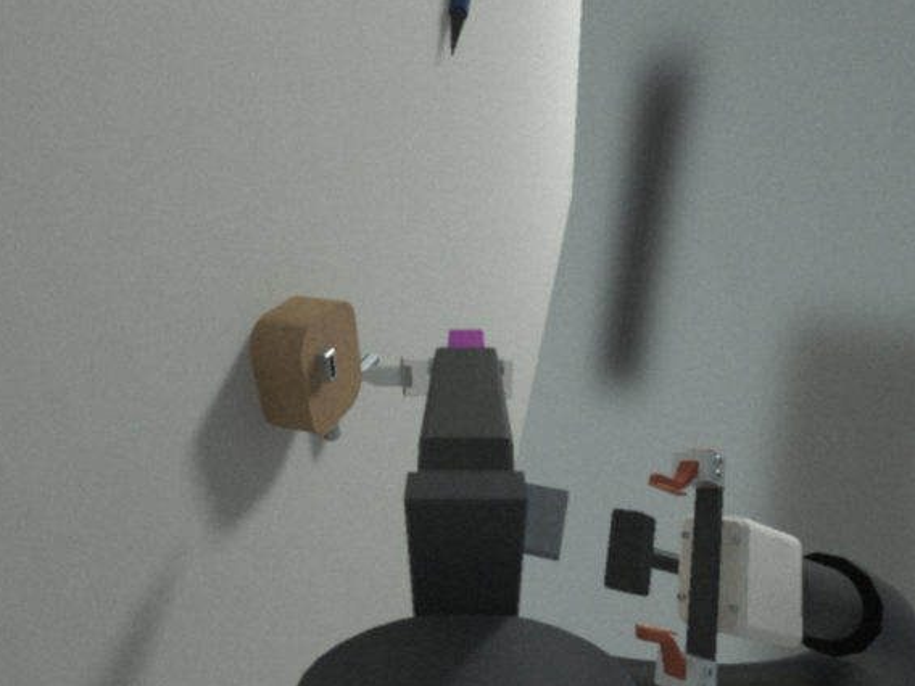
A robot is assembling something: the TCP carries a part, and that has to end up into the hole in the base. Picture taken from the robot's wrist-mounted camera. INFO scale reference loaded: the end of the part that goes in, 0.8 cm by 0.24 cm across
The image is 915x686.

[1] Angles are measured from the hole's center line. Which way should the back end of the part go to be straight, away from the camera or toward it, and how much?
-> Toward the camera, 8.4 degrees.

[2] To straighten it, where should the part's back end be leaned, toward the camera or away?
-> It should be leaned toward the camera.

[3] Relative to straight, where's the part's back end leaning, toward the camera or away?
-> It's leaning away from the camera.

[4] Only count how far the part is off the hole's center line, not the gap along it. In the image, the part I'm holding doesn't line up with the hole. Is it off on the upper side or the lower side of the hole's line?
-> lower

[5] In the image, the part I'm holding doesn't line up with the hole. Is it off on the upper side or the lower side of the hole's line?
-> lower

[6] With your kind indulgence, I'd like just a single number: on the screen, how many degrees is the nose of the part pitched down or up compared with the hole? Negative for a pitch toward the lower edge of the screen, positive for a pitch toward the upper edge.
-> -7.4°

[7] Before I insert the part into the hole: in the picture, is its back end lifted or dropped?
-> Lifted

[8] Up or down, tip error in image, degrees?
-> Down 7.4°
